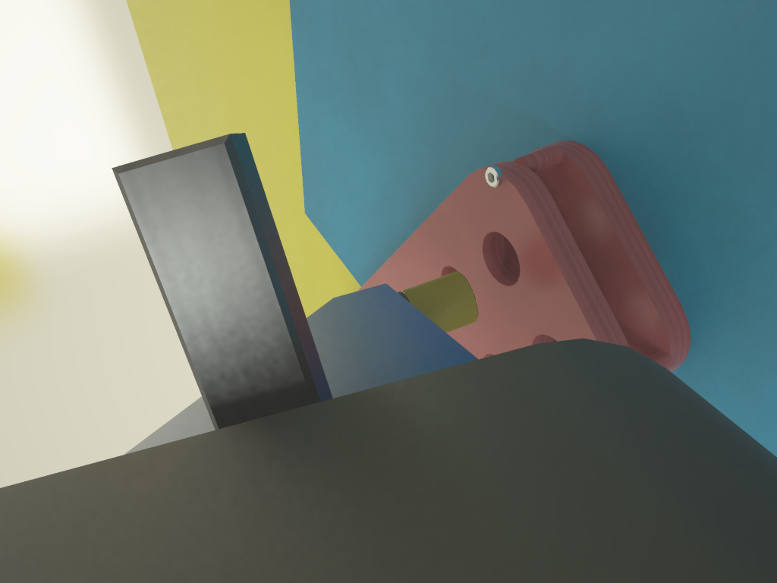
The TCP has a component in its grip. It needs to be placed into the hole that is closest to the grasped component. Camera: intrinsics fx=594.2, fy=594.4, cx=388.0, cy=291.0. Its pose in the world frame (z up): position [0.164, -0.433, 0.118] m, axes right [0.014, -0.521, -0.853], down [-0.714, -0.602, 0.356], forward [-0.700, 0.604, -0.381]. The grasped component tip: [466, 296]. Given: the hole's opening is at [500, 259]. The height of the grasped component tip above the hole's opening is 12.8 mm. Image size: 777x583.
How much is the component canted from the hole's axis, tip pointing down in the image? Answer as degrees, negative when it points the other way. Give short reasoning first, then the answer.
Tip at [466, 296]
10 mm back along its center line: [432, 309]
If it were straight, that would be at [435, 310]
The difference has a component of 2.5 px up in the image
At about 3.86 px/mm, that's 2.5 / 3.86 = 0.6 mm
Its rear end leans asin(0.6 / 10) = 3° that way, so its tip points down in the image
Final answer: +3
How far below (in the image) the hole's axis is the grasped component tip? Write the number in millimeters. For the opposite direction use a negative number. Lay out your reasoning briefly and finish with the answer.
Tip at [466, 296], hole at [500, 259]
Gap along the axis ≈ 12.8 mm
Pushed straight in, it lands at [504, 279]
Its miss has a component of 20.2 px down in the image
Scale that way ≈ 3.7 px/mm
Offset = 20.2 / 3.7 = 5.5 mm
Final answer: +5.5
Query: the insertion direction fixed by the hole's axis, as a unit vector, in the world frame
[0.00, 0.00, -1.00]
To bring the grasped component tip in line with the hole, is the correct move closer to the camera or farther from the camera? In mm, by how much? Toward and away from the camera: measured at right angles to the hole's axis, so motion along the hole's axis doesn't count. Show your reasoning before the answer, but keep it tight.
Tip at [466, 296], hole at [500, 259]
Gap along the axis ≈ 12.8 mm
Pushed straight in, it lands at [504, 279]
Its miss has a component of 4.9 px farther from the camera
Scale that way ≈ 2.06 px/mm
Offset = 4.9 / 2.06 = 2.4 mm
Final answer: Closer, 2.4 mm
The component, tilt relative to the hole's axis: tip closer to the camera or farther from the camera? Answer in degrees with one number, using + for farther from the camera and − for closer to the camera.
-11
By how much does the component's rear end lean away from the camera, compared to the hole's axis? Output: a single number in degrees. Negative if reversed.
+11
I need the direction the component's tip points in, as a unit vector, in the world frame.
[0.11, -0.17, -0.98]
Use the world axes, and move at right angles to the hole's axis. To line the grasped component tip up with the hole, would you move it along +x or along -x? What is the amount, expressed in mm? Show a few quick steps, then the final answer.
Move down in the image ≈ -5.5 mm, along [-0.62, -0.79, 0.00]
Move farther from the camera ≈ -2.4 mm, along [-0.79, 0.62, 0.00]
x: -5.5 × -0.62 + -2.4 × -0.79 = 5.3 mm
Final answer: +x, 5.3 mm
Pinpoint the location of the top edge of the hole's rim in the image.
[488, 232]
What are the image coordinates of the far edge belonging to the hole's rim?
[486, 265]
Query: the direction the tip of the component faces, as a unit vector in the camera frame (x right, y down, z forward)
[0.93, -0.33, 0.19]
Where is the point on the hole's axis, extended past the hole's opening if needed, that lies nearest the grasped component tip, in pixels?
[462, 275]
